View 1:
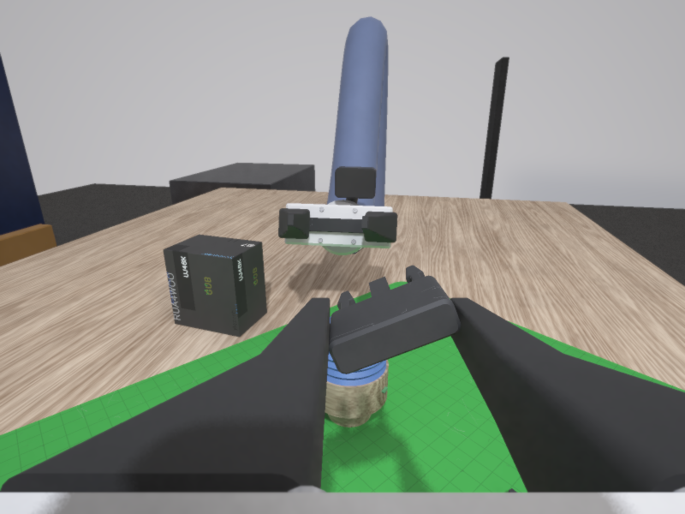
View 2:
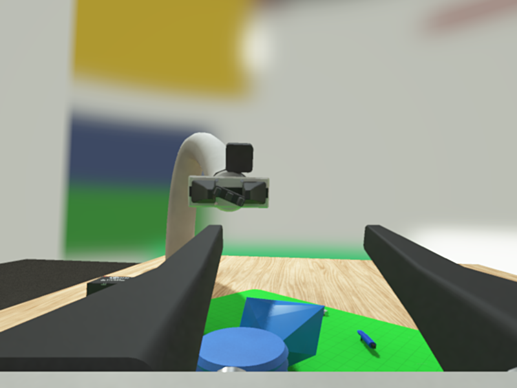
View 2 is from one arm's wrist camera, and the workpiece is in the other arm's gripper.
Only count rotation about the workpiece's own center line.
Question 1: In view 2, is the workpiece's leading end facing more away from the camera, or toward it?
toward
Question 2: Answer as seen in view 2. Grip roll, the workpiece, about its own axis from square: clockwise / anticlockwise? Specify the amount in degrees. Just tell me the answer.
23° clockwise
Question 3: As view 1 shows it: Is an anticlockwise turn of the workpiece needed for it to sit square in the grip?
no
